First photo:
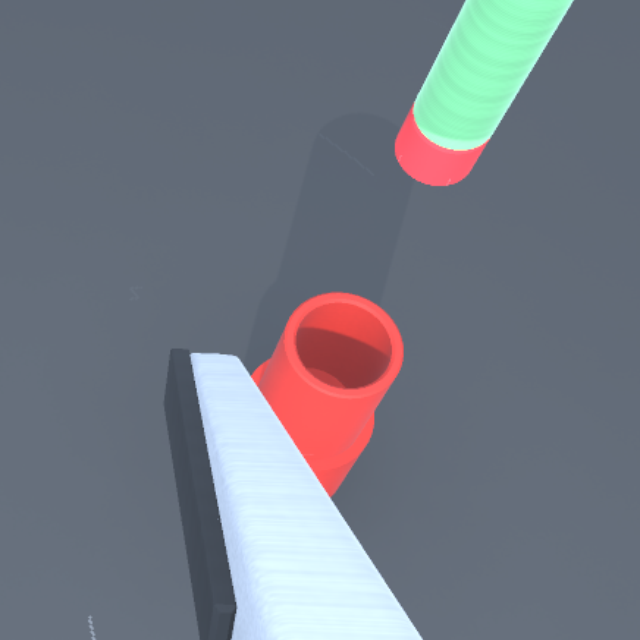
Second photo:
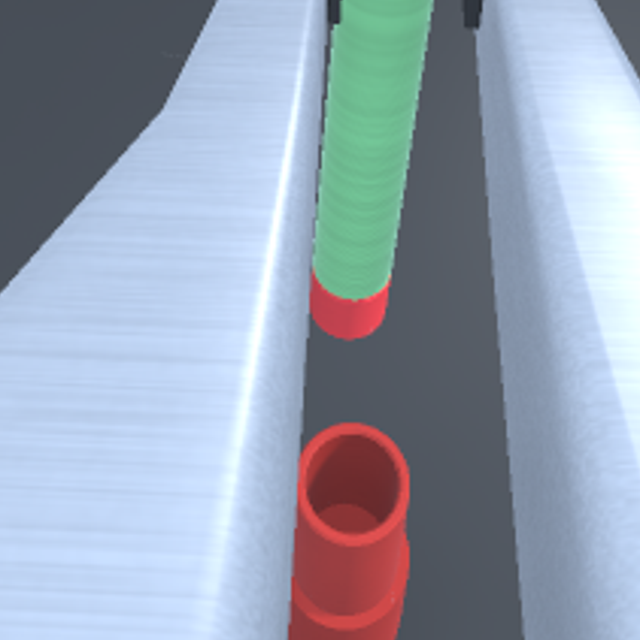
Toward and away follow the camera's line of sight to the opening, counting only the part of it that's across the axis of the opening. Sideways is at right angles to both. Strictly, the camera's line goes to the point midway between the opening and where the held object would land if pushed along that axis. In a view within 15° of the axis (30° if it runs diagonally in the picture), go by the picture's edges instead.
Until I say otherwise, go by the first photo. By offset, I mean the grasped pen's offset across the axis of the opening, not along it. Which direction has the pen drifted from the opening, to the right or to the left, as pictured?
It has drifted to the left.

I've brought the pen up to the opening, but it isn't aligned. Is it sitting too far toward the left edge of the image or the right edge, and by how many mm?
The left edge, 1.7 mm

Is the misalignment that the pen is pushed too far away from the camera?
Yes

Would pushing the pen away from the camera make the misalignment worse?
Yes
